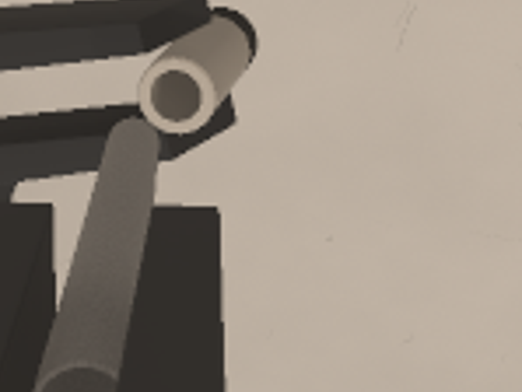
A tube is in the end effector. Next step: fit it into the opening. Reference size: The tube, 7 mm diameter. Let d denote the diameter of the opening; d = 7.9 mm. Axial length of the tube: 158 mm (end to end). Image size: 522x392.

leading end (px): [133, 143]
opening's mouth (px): [175, 96]
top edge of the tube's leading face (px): [132, 117]
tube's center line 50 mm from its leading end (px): [124, 191]
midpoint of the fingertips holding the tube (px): [103, 324]
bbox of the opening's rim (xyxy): [150, 70, 201, 121]
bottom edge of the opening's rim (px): [176, 121]
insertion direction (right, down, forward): [0.12, -0.30, 0.95]
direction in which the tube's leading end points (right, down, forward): [-0.08, -0.16, 0.98]
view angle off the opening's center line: 18°
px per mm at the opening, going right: 6.6
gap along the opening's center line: 28.7 mm
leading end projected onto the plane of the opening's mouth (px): [175, 94]
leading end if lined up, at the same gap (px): [133, 145]
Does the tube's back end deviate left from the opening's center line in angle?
no
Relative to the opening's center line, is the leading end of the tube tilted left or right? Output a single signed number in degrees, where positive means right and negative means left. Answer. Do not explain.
-12
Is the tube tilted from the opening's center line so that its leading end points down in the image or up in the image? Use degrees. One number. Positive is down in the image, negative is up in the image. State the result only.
+8
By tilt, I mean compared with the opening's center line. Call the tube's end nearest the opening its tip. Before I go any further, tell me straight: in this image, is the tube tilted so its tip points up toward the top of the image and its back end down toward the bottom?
No
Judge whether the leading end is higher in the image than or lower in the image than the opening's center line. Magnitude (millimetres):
higher, 0.3 mm
